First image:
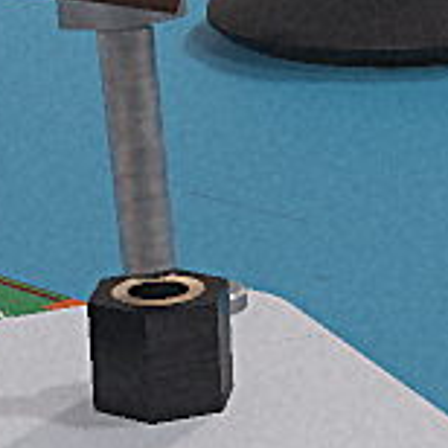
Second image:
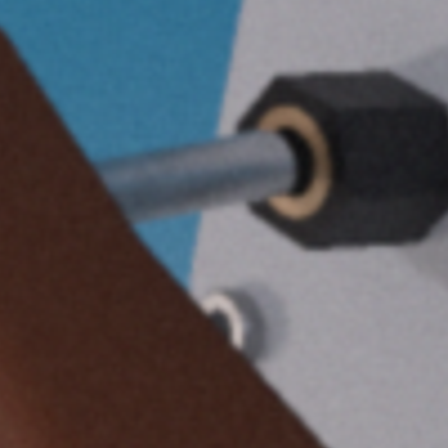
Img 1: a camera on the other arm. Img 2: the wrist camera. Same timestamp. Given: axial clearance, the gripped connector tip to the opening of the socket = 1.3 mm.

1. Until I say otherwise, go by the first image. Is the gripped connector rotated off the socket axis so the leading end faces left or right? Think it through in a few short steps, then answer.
Leading end at (151, 275)
10 mm back along its center line: (136, 135)
If it were straight, that would be at (143, 137)
The difference has a component of 7.2 px left
At about 14.49 px/mm, that's 7.2 / 14.49 = 0.5 mm
Its tail end leans asin(0.5 / 10) = 3° that way, so its leading end points right
Answer: Right
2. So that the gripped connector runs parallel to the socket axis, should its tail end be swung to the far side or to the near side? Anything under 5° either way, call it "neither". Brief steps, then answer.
If it were straight, the gripped connector would be seen about 72° from end-on
It's seen about 79° from end-on
Its tail end leans 79 - 72 = 7° to the far side, so its leading end points to the near side
Answer: Near side
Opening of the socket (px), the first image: (158, 290)
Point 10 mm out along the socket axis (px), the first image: (150, 153)
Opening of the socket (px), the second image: (290, 161)
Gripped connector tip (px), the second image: (280, 161)
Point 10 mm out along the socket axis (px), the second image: (148, 168)
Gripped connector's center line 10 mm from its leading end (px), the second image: (135, 188)
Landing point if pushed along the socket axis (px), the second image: (297, 160)
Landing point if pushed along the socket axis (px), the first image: (152, 292)
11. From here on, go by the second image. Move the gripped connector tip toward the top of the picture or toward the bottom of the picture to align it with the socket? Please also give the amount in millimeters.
Down, 0.1 mm
